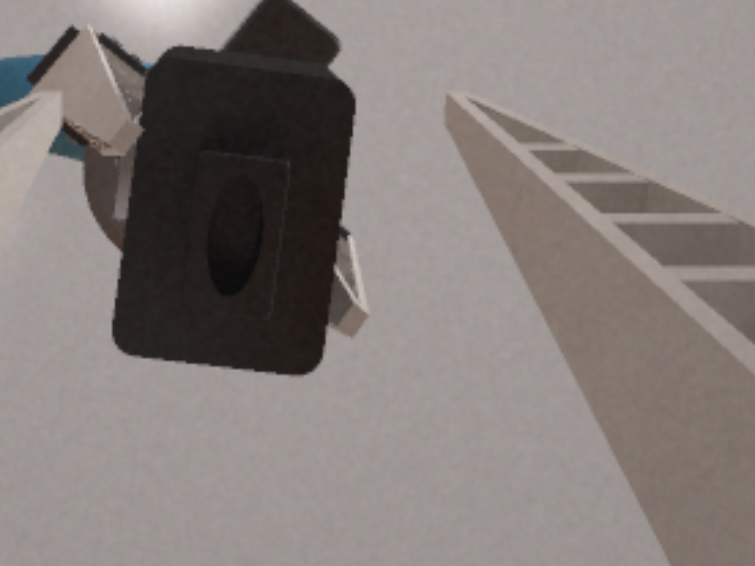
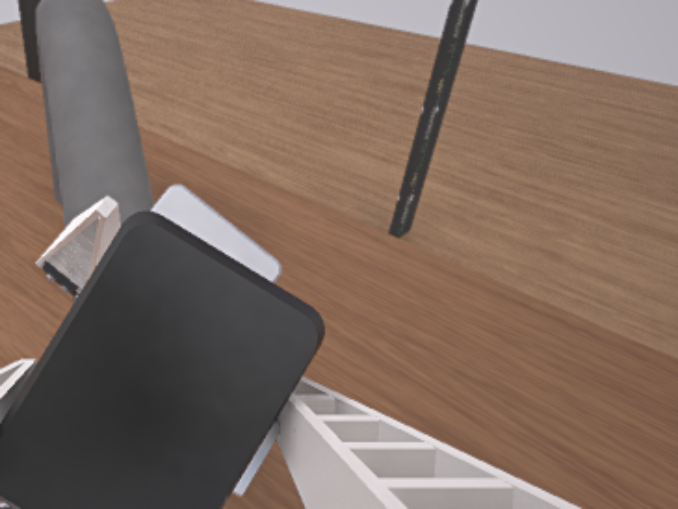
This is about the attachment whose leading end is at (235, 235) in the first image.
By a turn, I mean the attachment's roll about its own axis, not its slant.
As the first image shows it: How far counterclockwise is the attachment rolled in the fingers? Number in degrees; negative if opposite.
+31.4

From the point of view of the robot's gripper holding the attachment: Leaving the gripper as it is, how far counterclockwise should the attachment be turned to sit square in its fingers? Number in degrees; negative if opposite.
+31.4
